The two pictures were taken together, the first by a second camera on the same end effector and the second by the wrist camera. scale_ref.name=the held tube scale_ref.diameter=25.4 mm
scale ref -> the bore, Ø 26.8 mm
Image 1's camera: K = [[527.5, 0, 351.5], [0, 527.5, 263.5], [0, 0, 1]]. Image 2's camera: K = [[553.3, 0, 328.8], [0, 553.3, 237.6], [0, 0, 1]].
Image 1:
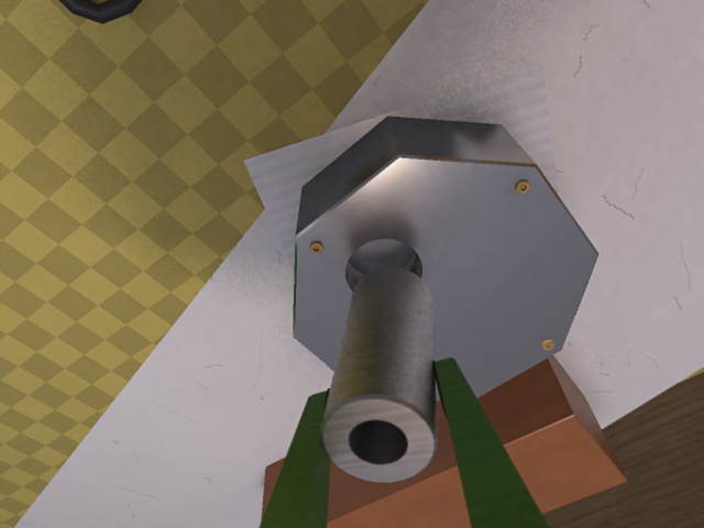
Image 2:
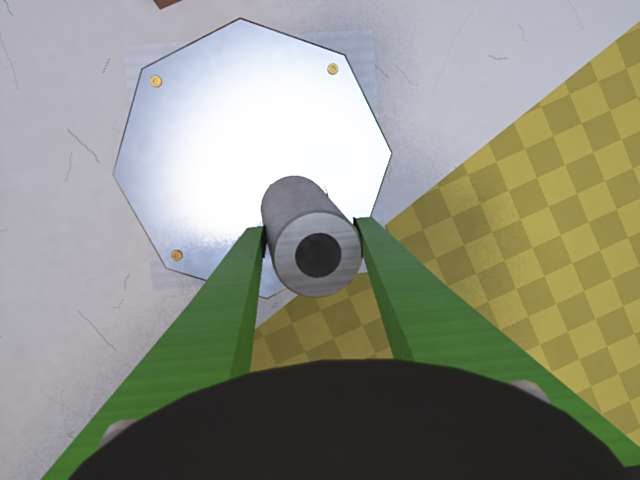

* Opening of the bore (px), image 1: (383, 272)
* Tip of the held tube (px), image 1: (391, 303)
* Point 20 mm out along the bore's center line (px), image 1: (388, 307)
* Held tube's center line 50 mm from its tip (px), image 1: (380, 413)
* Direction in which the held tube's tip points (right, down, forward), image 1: [0.12, -0.44, 0.89]
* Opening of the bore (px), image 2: (296, 202)
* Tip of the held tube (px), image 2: (294, 208)
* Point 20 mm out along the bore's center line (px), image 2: (297, 207)
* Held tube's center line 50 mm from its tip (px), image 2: (313, 246)
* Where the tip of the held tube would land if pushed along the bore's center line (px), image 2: (294, 204)
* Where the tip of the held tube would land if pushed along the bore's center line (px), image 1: (386, 270)
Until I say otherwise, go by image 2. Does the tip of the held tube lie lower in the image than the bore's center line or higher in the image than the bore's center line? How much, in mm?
Lower, 0.5 mm
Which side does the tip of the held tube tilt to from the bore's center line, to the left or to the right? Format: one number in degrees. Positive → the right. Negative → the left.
-7
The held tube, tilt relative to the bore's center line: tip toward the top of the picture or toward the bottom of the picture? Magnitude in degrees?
Up, 7 deg
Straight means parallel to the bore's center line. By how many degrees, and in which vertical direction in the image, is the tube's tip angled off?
7° up
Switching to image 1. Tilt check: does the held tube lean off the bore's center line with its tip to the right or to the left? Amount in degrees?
Right, 7 deg
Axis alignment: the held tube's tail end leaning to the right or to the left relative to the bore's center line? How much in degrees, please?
Left, 7 deg
